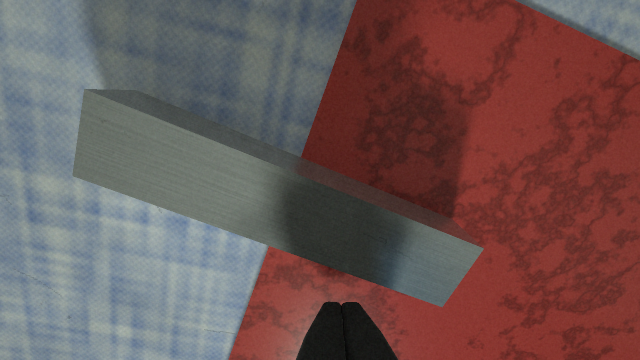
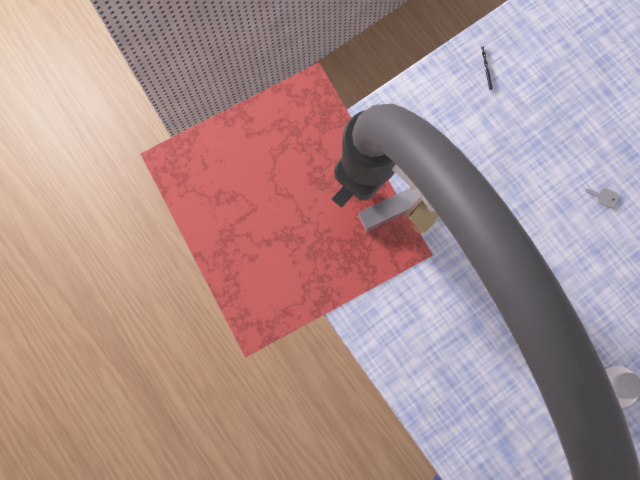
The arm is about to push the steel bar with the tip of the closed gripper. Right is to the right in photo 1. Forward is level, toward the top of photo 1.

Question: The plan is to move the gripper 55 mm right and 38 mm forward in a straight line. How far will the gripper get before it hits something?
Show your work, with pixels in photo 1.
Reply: Path of the gripper's tip: (340, 317) to (500, 231)
Height above the table: 9 mm to 9 mm
After 18 mm, a finger hits the steel bar at (416, 298).
Answer: About 18 mm
